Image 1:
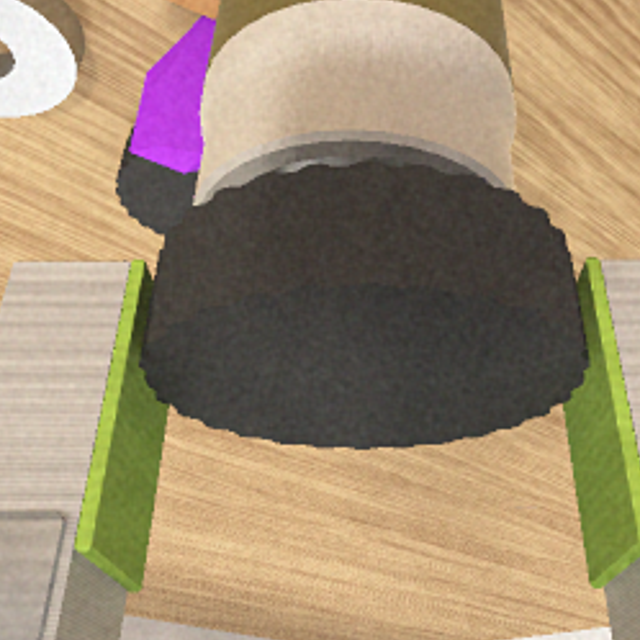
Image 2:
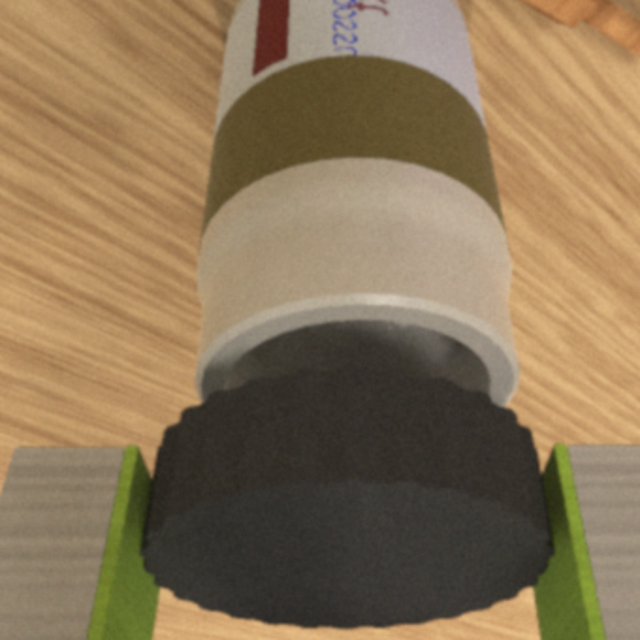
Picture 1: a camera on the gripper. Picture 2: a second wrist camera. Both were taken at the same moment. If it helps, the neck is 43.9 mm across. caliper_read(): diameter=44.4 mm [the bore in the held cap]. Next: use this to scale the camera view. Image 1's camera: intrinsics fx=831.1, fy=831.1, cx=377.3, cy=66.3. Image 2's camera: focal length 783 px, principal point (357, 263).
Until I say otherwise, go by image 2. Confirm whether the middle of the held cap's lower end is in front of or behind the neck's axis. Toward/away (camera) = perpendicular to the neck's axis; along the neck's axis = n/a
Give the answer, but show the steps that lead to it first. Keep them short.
Image 2: leading end at (347, 469), neck at (358, 395)
Image 1: leading end at (365, 275), neck at (355, 235)
Let g be the gap along the axis, d the offset away from image 2's camera, and s the offset to the right in image 2
s ≈ -1.6 mm
In image 2 it looks 9.8 mm out along the axis: 0.87 g + 0.49 d = 9.8
In image 1 it looks 4.8 mm out along the axis: 0.86 g - 0.51 d + 0.02 s = 4.8
Solving: g = 8.5 mm, d = 4.9 mm
=> behind

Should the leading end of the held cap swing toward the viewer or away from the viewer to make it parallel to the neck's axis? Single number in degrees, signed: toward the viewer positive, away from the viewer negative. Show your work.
If it were straight, the held cap would be seen about 66° from end-on
It's seen about 64° from end-on
Its tail end leans 66 - 64 = 2° toward the viewer, so its leading end points away from the viewer
=> 2

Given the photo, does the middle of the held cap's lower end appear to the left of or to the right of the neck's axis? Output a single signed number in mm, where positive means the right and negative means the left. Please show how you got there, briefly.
Leading end at (347, 469), neck at (358, 395)
Gap along the axis ≈ 8.5 mm
Pushed straight on, it lands at (346, 412)
Its miss has a component of 11.7 px to the left
Scale that way ≈ 7.23 px/mm
Offset = 11.7 / 7.23 = 1.6 mm
=> -1.6

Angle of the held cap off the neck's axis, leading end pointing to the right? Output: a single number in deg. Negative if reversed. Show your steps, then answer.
Leading end at (347, 469)
10 mm back along its center line: (347, 543)
If it were straight, that would be at (349, 544)
The difference has a component of 1.3 px to the left
At about 7.95 px/mm, that's 1.3 / 7.95 = 0.2 mm
Its tail end leans asin(0.2 / 10) = 1° that way, so its leading end points to the right
=> 1
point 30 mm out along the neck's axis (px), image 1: (348, 472)
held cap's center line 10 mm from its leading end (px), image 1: (365, 355)
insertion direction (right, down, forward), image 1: [0.01, -0.74, 0.67]
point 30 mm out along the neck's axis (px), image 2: (365, 631)
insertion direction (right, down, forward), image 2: [-0.03, -0.78, 0.63]
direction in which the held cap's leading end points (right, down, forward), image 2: [-0.01, -0.76, 0.65]
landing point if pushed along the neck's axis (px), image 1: (366, 216)

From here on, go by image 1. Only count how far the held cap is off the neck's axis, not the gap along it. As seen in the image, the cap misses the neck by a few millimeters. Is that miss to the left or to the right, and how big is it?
To the right, 1.5 mm

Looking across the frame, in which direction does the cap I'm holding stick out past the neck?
To the right.
